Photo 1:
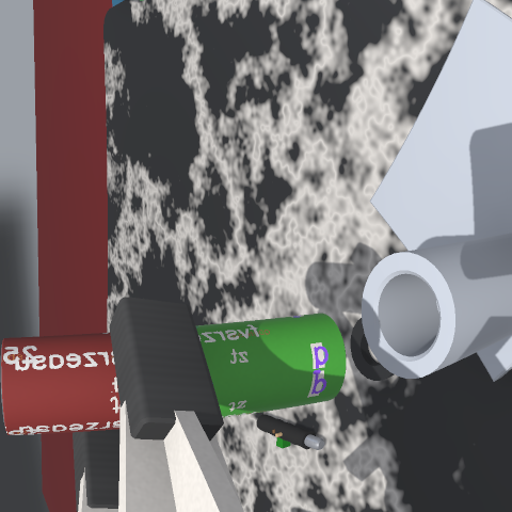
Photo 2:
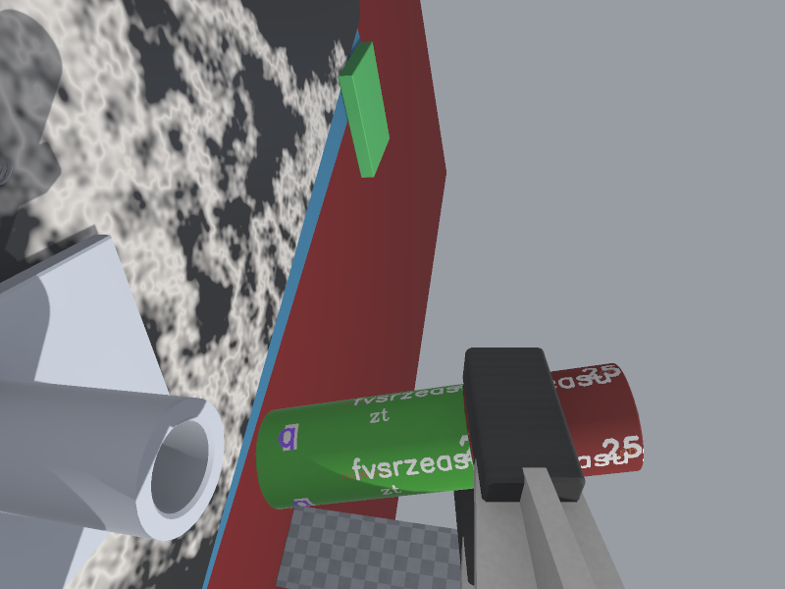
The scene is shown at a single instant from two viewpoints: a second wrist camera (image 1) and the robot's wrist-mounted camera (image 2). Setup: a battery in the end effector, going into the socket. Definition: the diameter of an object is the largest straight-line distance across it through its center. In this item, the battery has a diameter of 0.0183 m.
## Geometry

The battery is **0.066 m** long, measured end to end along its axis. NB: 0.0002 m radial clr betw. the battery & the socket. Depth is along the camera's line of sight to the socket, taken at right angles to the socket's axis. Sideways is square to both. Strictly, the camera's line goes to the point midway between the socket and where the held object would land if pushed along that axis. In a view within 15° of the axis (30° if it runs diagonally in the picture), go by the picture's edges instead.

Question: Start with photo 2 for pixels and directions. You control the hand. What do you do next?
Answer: Swing the battery's rear end 13° down in the image, pivoting on its leading end. Shift the battery 3.8 mm down in the image and 5.7 mm away from the camera. Then push it straight in.
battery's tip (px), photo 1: [324, 356]
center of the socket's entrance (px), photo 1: [405, 316]
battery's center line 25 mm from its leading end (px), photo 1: [214, 371]
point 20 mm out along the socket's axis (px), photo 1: [348, 332]
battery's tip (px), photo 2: [276, 458]
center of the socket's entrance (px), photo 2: [185, 466]
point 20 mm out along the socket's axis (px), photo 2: [271, 478]
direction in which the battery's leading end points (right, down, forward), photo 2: [-0.97, 0.17, 0.15]
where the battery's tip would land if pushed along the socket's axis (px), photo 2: [174, 445]
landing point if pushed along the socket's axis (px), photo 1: [390, 336]
